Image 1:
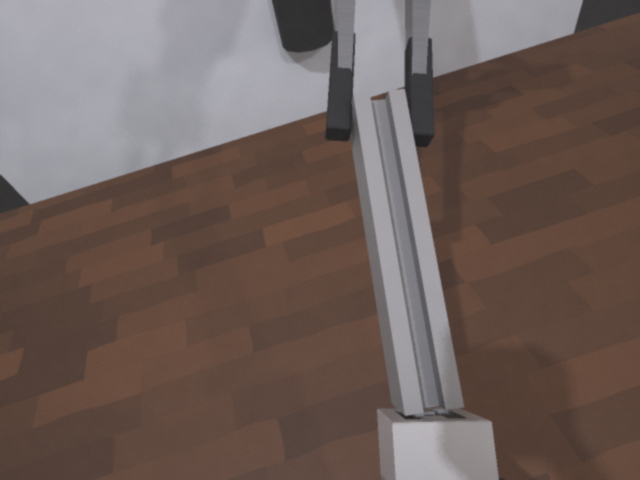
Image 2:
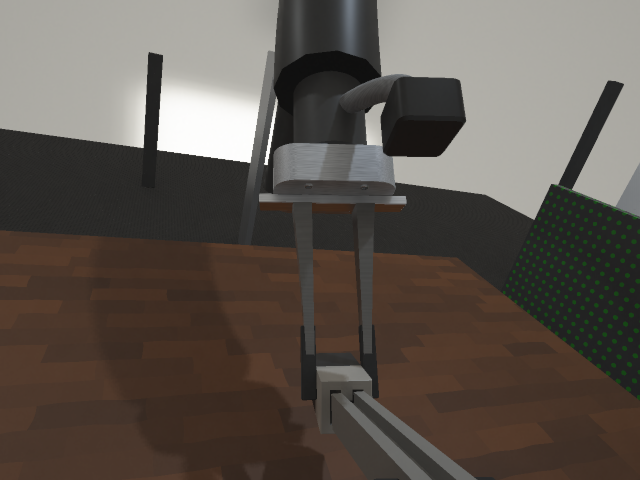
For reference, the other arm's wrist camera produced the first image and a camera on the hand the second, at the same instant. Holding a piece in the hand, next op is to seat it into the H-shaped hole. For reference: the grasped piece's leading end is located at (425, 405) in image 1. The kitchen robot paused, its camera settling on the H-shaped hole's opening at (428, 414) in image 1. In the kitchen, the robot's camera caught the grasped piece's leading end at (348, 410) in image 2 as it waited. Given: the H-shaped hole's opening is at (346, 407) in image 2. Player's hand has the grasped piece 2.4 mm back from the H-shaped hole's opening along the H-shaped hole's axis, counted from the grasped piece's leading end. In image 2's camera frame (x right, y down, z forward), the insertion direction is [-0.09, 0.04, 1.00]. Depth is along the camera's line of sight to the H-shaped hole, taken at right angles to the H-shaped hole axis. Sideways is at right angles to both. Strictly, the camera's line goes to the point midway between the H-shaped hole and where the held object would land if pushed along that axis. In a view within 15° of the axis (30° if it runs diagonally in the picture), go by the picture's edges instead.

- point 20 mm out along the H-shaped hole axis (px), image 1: (422, 344)
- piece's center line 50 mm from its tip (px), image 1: (397, 242)
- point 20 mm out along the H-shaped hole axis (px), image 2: (354, 422)
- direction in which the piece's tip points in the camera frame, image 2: [-0.19, 0.11, 0.98]
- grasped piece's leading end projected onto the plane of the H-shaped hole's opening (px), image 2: (347, 408)
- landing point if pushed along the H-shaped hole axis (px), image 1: (426, 413)
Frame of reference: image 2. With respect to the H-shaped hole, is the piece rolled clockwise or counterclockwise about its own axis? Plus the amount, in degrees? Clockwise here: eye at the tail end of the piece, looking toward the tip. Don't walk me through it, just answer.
counterclockwise, 1°
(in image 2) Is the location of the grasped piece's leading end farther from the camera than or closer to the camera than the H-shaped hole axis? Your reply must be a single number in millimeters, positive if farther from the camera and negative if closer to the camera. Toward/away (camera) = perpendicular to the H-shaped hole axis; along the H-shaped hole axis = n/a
0.8
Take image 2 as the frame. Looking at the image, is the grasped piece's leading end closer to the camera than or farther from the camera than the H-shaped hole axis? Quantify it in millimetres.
farther, 0.8 mm
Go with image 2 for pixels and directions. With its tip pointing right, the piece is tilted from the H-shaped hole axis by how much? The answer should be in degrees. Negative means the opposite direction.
-7
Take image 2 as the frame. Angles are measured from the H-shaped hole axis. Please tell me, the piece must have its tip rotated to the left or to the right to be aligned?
To the right.
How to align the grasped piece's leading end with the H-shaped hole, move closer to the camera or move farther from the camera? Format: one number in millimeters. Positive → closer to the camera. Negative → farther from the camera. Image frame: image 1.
0.5
